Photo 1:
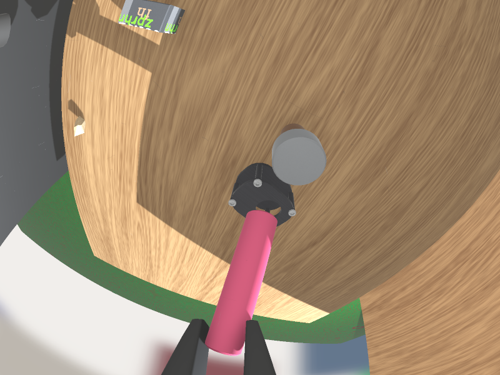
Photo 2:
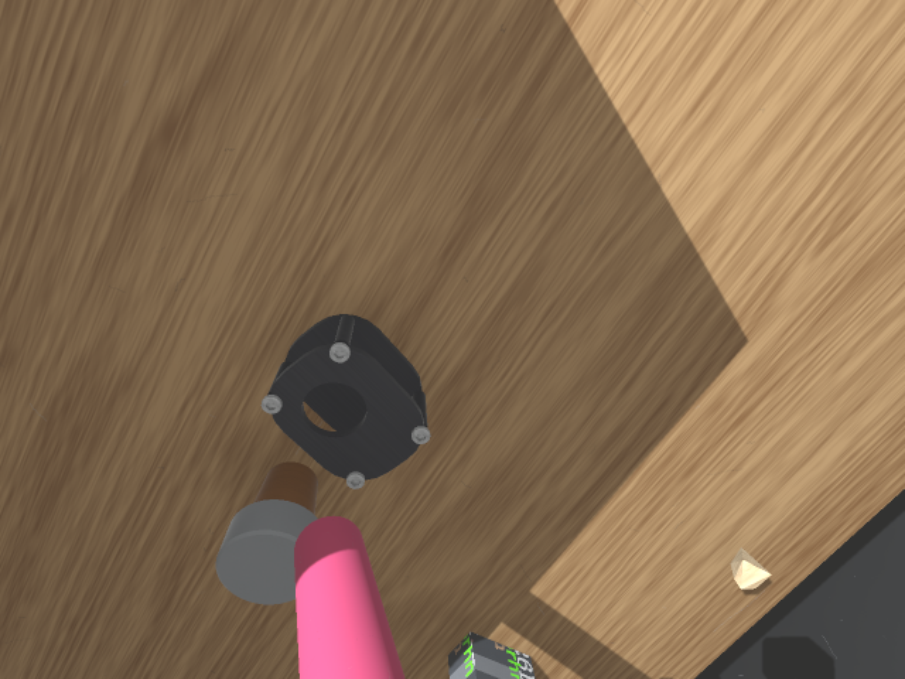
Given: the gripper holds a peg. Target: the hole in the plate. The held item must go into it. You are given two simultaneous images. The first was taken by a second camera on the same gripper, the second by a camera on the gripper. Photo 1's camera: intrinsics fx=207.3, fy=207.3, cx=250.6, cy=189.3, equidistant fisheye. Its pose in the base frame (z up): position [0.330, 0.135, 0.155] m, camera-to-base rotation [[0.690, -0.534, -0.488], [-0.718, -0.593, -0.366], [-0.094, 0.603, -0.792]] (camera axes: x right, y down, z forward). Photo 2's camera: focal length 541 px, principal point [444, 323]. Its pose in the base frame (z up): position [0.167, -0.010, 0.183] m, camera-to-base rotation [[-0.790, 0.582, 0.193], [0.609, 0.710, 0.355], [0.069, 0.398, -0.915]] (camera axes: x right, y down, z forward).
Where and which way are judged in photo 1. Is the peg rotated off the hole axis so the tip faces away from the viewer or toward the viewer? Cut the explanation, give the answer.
Toward

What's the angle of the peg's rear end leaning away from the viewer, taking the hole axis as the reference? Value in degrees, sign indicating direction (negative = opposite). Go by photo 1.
+19
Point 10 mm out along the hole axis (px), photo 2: [330, 428]
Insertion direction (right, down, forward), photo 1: [0.09, -0.60, 0.79]
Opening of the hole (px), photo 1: [268, 210]
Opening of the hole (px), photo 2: [334, 410]

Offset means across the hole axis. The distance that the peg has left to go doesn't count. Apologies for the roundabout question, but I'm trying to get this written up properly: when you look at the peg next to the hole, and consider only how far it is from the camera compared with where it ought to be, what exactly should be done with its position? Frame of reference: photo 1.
Move it farther from the camera

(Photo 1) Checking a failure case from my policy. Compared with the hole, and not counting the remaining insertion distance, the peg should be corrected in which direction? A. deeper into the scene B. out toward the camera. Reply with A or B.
A
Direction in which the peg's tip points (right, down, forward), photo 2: [-0.29, -0.10, 0.95]
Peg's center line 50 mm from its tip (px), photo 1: [239, 295]
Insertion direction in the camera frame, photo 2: [-0.07, -0.40, 0.91]
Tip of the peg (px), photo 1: [262, 217]
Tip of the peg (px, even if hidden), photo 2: [328, 546]
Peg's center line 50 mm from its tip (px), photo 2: [349, 668]
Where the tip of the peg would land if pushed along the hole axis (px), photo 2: [341, 472]

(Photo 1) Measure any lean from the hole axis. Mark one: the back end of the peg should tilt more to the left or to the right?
right
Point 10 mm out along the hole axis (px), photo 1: [267, 218]

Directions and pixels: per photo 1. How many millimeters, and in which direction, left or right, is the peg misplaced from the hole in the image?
4 mm, left
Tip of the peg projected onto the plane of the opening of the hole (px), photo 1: [264, 185]

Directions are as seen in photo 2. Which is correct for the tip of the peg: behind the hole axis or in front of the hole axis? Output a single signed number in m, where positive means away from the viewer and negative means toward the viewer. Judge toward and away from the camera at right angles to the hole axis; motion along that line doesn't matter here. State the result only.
+0.024

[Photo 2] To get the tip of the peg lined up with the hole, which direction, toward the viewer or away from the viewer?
Toward

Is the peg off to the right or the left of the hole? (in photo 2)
It's off to the right.

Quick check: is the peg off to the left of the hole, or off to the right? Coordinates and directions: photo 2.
It's off to the right.
